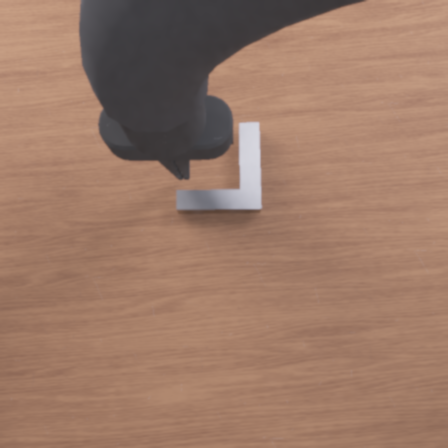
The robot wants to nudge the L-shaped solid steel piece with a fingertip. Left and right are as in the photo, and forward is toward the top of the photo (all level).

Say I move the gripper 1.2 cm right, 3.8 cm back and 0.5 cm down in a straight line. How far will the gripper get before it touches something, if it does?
About 1.3 cm
